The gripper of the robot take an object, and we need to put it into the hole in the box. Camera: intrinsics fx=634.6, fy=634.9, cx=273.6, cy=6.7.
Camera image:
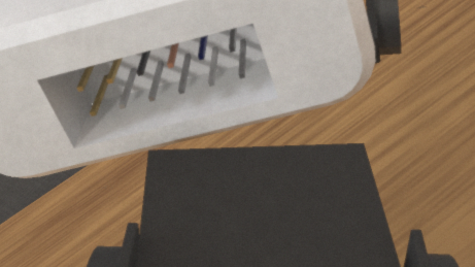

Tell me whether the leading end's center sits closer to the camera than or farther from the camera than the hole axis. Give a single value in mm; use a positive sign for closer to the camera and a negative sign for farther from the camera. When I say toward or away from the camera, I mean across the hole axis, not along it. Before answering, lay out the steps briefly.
Leading end at (256, 174), hole at (159, 89)
Gap along the axis ≈ 2.3 mm
Pushed straight in, it lands at (256, 163)
Its miss has a component of 64.5 px farther from the camera
Scale that way ≈ 6.03 px/mm
Offset = 64.5 / 6.03 = 10.7 mm
Answer: -10.7
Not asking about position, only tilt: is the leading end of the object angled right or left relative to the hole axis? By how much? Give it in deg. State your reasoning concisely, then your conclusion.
Leading end at (256, 174)
10 mm back along its center line: (262, 235)
If it were straight, that would be at (256, 231)
The difference has a component of 6.7 px right
At about 8.18 px/mm, that's 6.7 / 8.18 = 0.8 mm
Its tail end leans asin(0.8 / 10) = 5° that way, so its leading end points left
Answer: 5 deg left
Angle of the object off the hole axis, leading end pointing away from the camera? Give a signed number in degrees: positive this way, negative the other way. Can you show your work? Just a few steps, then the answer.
Leading end at (256, 174)
10 mm back along its center line: (262, 235)
If it were straight, that would be at (256, 231)
The difference has a component of 4.6 px farther from the camera
At about 6.08 px/mm, that's 4.6 / 6.08 = 0.8 mm
Its tail end leans asin(0.8 / 10) = 5° that way, so its leading end points closer to the camera
Answer: -5
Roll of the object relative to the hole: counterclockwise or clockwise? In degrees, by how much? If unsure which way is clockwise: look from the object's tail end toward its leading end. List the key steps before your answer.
Across its leading end, its midline runs from (150, 178) to (358, 170)
Matched to the hole, that would run from (158, 201) to (357, 147)
So it's rolled about 18° clockwise
Answer: 18 deg clockwise
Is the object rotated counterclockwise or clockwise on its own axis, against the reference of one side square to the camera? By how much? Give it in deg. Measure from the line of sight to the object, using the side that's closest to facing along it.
5 deg clockwise
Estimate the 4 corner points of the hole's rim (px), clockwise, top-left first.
(36, 80), (253, 23), (278, 97), (74, 148)
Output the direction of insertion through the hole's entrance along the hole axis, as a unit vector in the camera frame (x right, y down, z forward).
[-0.02, -0.45, 0.89]
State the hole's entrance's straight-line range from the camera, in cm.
8.4 cm
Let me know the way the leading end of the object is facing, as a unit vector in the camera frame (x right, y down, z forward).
[-0.09, -0.52, 0.85]
